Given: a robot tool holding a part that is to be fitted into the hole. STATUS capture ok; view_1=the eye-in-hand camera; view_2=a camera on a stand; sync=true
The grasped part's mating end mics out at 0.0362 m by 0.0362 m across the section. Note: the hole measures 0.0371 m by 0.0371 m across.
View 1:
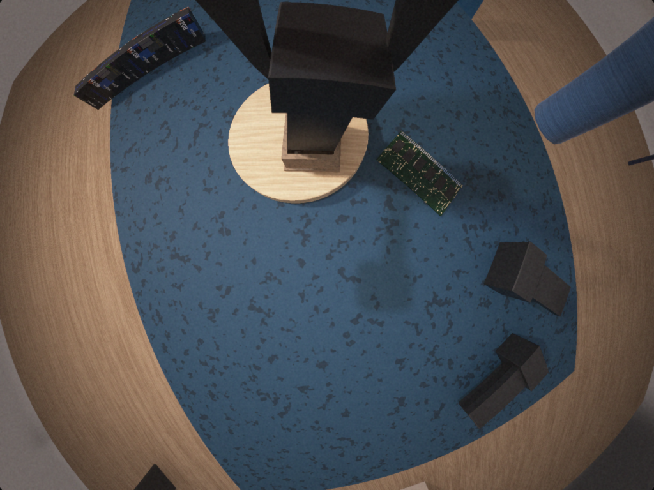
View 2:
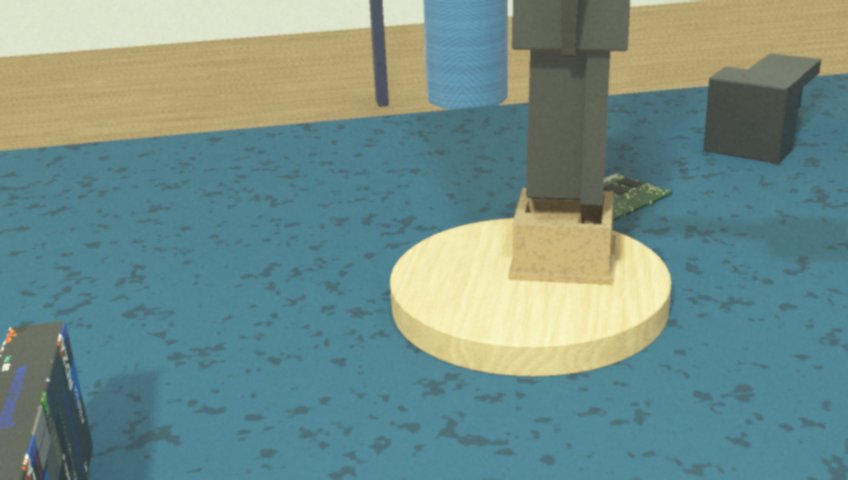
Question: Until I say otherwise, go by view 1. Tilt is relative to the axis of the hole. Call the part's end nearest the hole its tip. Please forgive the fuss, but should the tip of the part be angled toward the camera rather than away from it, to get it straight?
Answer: Yes
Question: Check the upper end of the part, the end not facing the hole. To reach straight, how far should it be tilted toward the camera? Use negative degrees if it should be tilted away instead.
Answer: -2°
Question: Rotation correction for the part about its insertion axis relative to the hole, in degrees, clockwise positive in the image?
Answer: +2
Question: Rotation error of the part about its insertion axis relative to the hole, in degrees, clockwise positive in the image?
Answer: -2
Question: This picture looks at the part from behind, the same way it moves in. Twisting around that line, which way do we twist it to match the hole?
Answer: Clockwise.
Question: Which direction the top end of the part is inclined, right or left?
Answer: It is inclined to the right.
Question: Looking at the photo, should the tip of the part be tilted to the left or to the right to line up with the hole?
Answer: To the right.
